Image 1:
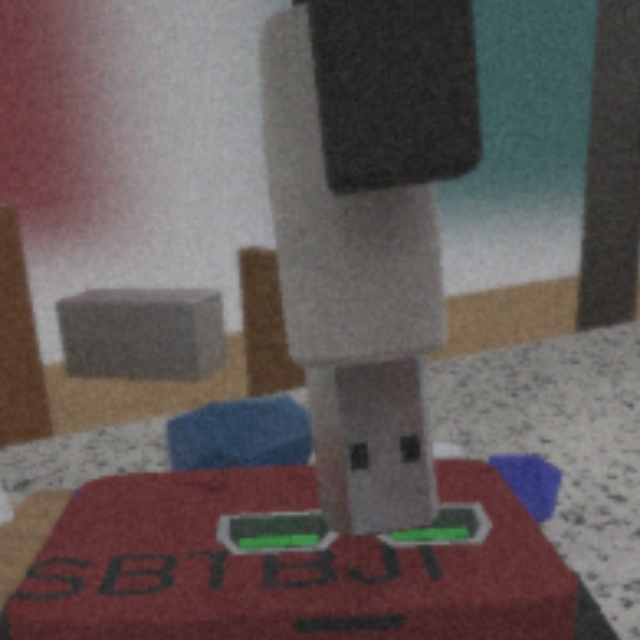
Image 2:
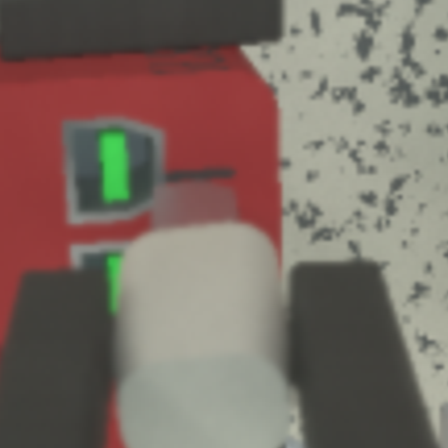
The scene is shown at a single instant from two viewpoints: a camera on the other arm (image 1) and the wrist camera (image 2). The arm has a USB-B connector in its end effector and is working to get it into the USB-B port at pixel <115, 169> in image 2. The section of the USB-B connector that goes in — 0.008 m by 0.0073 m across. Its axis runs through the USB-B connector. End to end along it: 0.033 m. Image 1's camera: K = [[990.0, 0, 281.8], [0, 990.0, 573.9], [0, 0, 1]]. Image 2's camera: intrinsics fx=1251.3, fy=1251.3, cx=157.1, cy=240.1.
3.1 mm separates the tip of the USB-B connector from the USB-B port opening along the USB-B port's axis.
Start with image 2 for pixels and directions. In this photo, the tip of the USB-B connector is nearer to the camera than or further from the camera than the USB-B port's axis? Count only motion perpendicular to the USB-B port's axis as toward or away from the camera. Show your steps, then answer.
Image 2: tip at (198, 220), USB-B port at (115, 169)
Image 1: tip at (382, 521), USB-B port at (428, 524)
Let g be the gap along the axis, d the offset away from image 2's camera, and s the offset to the right in image 2
s ≈ 6.2 mm
In image 2 it looks 5.9 mm out along the axis: 0.29 g + 0.95 d - 0.09 s = 5.9
In image 1 it looks 0.2 mm out along the axis: 0.94 g - 0.12 d - 0.32 s = 0.2
Solving: g = 3.1 mm, d = 5.9 mm
Final answer: further
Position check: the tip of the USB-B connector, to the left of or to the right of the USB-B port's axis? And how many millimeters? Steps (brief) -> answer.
Tip at (198, 220), USB-B port at (115, 169)
Gap along the axis ≈ 3.1 mm
Pushed straight in, it lands at (194, 209)
Its miss has a component of 66.3 px to the right
Scale that way ≈ 10.63 px/mm
Offset = 66.3 / 10.63 = 6.2 mm
Final answer: 6.2 mm right
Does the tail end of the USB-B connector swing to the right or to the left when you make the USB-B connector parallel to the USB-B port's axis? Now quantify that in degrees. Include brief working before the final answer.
Tip at (198, 220)
30 mm back along its center line: (203, 391)
If it were straight, that would be at (247, 359)
The difference has a component of 50.9 px to the left
At about 14.19 px/mm, that's 50.9 / 14.19 = 3.6 mm
Its tail end leans asin(3.6 / 30) = 7° that way, so its tip points to the right
Final answer: 7° right
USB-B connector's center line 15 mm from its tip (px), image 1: (361, 311)
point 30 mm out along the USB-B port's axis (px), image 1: (432, 117)
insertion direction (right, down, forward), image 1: [0.05, 0.92, 0.38]
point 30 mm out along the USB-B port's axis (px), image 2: (137, 292)
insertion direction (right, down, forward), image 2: [-0.08, -0.34, 0.94]
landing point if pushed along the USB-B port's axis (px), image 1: (383, 560)
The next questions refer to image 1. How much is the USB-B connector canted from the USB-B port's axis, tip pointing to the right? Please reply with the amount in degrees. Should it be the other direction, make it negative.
5
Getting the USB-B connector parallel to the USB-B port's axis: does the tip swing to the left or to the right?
left
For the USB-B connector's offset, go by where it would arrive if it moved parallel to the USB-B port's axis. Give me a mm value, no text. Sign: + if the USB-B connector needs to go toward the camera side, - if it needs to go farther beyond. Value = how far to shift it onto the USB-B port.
-7.8
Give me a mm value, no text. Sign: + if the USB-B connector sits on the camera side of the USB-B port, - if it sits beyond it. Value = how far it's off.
7.8
